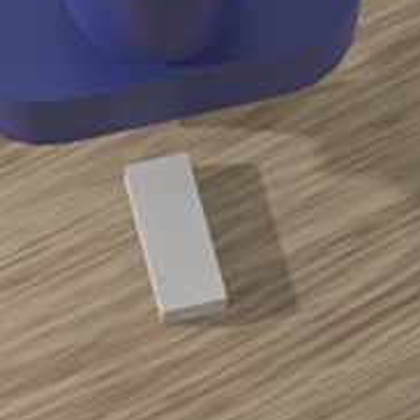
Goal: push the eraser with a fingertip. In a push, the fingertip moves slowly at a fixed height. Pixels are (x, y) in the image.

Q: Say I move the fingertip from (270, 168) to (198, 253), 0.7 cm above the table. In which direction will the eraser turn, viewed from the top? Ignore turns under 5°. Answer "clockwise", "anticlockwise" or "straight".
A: clockwise
